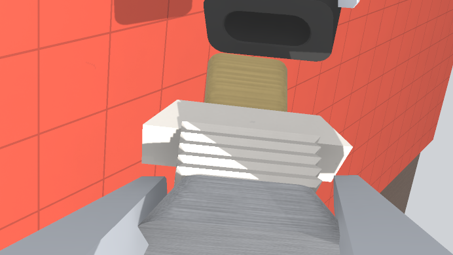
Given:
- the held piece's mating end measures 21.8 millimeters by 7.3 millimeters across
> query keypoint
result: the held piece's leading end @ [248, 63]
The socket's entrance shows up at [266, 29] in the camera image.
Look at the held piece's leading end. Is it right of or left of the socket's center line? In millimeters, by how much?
1.4 mm left
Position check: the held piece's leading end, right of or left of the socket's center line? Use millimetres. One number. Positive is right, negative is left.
-1.4
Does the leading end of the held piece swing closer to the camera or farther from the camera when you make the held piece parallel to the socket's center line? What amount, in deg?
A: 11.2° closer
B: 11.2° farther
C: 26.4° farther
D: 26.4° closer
B
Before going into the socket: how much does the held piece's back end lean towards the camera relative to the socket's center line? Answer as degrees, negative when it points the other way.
-11.2
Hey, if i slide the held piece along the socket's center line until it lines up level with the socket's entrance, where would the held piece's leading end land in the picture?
[257, 40]
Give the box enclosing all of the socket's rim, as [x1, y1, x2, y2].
[223, 12, 309, 46]
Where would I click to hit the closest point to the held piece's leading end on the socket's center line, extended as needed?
[257, 52]
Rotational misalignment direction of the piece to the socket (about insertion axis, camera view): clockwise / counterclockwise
clockwise
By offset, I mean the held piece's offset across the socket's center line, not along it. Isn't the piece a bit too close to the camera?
No
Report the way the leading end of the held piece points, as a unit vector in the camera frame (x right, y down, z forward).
[0.02, -0.82, 0.58]
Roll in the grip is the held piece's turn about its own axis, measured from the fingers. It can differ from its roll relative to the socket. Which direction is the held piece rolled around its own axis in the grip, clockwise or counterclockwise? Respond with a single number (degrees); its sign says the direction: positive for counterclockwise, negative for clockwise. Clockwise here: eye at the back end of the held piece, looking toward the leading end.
-13.5
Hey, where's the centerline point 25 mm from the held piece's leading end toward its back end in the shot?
[244, 144]
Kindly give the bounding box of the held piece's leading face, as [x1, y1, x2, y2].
[210, 53, 285, 74]
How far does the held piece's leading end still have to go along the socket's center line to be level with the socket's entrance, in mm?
10.9 mm
